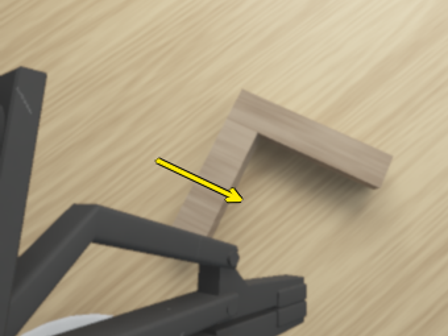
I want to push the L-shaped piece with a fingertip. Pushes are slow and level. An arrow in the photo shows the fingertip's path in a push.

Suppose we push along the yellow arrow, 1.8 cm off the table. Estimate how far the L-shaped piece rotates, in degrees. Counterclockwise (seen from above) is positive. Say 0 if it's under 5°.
22
